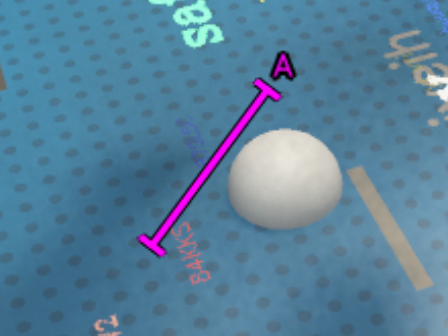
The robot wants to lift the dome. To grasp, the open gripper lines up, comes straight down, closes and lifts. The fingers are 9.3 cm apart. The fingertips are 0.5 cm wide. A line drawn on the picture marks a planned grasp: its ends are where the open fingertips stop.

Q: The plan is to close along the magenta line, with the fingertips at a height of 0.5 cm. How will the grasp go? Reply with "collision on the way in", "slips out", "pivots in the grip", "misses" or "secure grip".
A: misses
